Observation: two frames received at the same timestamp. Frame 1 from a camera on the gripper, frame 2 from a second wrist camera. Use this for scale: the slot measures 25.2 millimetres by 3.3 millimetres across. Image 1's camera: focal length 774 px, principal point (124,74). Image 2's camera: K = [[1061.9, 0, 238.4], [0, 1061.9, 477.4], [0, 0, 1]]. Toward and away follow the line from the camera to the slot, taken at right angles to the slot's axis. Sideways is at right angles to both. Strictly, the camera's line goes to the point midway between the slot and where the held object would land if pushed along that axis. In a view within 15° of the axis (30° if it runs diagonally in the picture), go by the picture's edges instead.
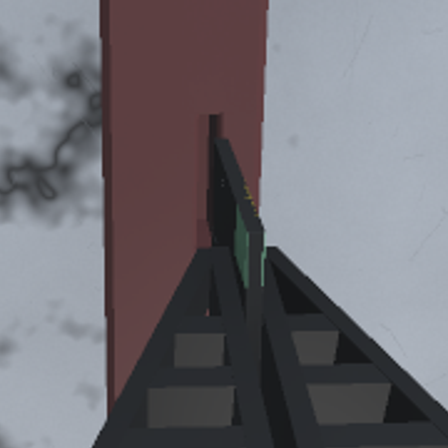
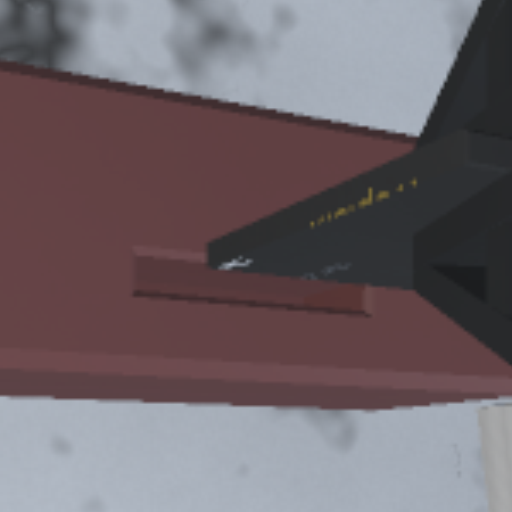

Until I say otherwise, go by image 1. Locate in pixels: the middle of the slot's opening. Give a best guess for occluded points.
(207,185)
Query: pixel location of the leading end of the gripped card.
(219,210)
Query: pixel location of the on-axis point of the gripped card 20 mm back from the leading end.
(237,275)
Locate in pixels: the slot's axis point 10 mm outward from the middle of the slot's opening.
(214,212)
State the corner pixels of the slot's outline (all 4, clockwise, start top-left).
(199,115), (218,115), (215,252), (196,252)
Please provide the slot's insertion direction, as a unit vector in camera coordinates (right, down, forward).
[-0.01, -0.28, 0.96]
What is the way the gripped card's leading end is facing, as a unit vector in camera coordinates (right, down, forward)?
[0.00, -0.25, 0.97]
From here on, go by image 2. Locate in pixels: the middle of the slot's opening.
(259,283)
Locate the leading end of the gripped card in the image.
(327,269)
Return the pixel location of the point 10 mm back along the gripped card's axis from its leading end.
(397,247)
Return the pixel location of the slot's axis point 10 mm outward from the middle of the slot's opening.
(313,264)
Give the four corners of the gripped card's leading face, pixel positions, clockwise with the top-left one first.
(205,243), (434,270), (434,293), (205,268)
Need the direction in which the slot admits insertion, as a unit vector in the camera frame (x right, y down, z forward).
[-0.46, 0.00, 0.89]
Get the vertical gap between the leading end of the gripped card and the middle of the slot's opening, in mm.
11.0
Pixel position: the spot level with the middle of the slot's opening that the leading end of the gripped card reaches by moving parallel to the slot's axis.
(267,289)
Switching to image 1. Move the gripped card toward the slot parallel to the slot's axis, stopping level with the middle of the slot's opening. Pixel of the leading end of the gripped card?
(210,181)
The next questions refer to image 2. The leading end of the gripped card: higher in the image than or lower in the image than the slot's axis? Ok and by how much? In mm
0.8 mm lower
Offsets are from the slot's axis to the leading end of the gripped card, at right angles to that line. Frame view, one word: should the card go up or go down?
up
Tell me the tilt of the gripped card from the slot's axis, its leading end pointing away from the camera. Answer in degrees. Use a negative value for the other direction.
-2
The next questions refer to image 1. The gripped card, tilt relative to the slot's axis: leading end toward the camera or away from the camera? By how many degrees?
2 degrees away
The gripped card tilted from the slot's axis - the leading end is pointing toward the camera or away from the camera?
Away
